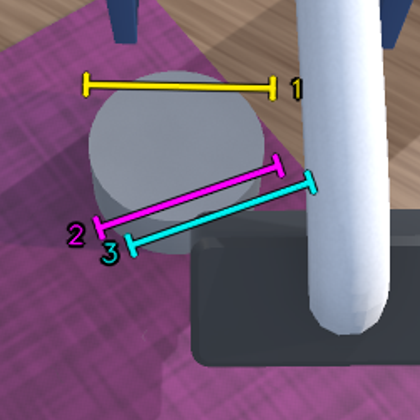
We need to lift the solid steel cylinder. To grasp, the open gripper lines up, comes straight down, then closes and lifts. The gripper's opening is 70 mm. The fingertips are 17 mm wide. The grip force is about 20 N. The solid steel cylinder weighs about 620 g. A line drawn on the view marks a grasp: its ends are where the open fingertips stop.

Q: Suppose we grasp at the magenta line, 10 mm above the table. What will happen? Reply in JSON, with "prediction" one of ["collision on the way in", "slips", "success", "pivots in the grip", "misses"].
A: {"prediction": "success"}
